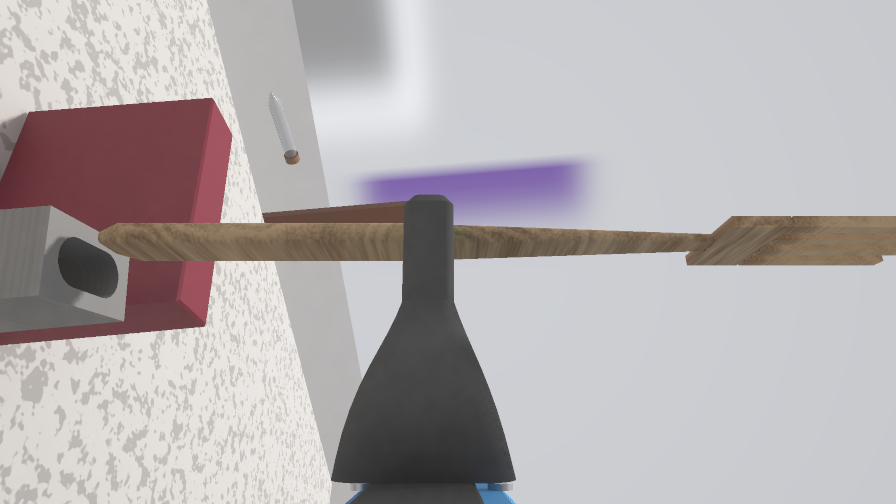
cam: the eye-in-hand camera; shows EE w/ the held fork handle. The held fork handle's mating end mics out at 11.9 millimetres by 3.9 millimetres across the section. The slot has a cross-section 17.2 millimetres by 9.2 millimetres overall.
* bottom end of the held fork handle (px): [109, 242]
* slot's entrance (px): [90, 268]
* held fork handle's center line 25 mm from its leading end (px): [244, 242]
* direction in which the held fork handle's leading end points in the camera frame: [-1.00, 0.00, 0.00]
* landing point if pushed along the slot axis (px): [88, 244]
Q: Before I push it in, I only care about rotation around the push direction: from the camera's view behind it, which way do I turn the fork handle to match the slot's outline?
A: Counterclockwise
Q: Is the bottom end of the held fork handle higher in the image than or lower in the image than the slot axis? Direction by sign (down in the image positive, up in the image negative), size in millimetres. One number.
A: -4.5
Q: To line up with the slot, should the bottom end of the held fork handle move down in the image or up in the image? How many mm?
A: 4.5 mm down
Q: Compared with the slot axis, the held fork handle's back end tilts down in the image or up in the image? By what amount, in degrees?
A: 5 deg down
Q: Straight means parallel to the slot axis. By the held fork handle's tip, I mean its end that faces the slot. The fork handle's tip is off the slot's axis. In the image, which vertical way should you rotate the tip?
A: Down
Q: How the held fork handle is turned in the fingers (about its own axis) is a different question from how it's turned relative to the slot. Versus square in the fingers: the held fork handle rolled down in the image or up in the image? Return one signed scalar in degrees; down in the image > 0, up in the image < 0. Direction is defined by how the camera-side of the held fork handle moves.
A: -4
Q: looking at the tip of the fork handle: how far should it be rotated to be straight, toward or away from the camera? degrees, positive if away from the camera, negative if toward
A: -2°
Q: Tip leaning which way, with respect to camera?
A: Away from the camera.
